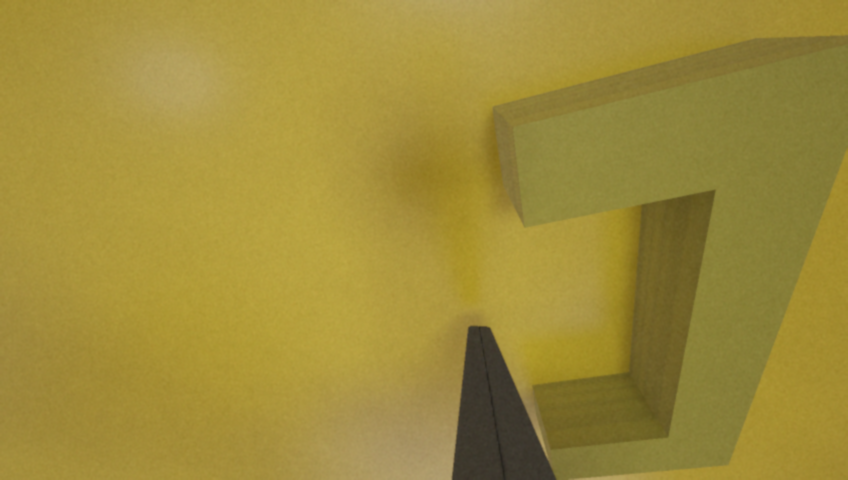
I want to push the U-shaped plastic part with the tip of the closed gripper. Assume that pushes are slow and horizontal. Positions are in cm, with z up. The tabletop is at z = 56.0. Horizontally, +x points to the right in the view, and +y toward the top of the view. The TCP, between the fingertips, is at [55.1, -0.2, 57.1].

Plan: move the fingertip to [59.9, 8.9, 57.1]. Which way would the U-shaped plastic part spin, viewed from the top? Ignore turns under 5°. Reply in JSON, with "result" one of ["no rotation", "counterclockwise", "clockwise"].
{"result": "clockwise"}
